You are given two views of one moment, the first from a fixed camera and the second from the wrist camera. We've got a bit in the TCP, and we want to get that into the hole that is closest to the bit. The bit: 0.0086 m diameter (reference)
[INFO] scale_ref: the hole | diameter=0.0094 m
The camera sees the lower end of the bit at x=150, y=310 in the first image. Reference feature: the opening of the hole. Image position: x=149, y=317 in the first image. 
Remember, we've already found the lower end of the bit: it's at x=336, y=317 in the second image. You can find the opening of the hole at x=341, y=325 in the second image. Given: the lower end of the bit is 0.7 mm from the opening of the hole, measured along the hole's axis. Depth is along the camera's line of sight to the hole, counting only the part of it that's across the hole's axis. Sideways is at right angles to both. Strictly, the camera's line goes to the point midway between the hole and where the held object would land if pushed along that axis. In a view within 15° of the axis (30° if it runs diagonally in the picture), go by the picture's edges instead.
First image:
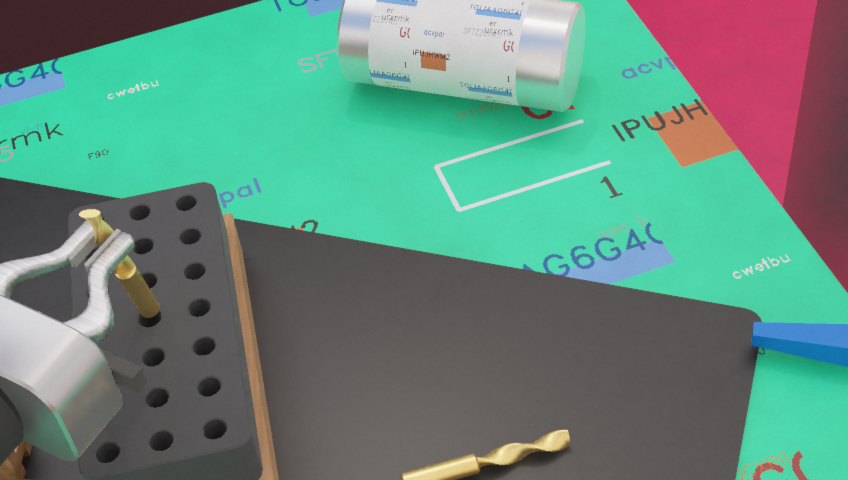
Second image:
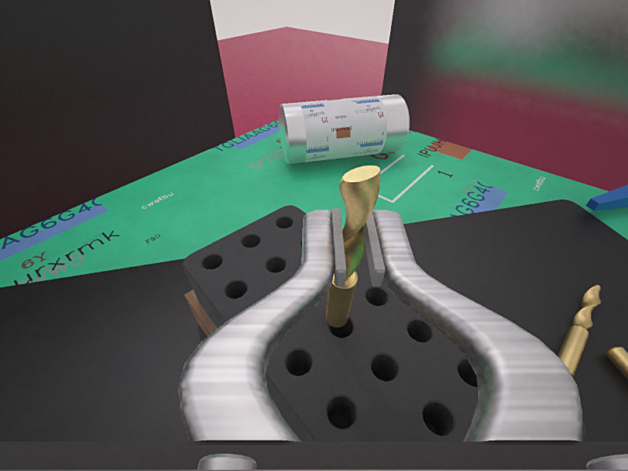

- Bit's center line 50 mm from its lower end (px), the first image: x=110, y=246
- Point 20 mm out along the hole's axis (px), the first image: x=138, y=287
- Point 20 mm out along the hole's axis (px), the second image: x=344, y=295
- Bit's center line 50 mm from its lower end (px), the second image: x=349, y=242
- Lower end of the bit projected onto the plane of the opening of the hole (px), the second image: x=336, y=318
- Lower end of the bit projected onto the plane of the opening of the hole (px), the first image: x=151, y=311

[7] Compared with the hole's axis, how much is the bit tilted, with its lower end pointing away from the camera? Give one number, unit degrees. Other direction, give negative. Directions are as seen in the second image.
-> +9

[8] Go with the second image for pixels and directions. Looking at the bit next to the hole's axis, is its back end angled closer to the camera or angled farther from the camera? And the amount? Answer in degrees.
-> Closer, 9°

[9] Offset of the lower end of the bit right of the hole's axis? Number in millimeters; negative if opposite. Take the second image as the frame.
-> -2

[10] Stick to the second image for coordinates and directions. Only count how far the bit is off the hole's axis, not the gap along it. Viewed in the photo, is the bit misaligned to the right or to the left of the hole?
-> Left

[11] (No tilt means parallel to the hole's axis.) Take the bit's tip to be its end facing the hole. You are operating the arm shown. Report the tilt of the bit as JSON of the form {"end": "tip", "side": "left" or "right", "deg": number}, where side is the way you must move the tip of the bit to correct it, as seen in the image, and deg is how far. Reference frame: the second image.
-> {"end": "tip", "side": "right", "deg": 2}

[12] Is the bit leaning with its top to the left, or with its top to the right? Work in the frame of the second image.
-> Top to the right

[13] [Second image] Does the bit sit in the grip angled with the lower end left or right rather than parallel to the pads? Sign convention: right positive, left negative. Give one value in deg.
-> -1

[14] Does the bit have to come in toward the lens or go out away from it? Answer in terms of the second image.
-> in

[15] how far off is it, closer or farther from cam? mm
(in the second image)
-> farther, 3 mm

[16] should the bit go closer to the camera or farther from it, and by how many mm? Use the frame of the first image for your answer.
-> closer to the camera, 3 mm

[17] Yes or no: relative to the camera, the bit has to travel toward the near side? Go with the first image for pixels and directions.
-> Yes

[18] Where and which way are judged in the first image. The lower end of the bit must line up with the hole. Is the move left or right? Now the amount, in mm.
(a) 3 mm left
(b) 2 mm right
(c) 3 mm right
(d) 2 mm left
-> d

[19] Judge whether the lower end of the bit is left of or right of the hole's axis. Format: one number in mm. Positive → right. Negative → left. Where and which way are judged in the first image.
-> +2
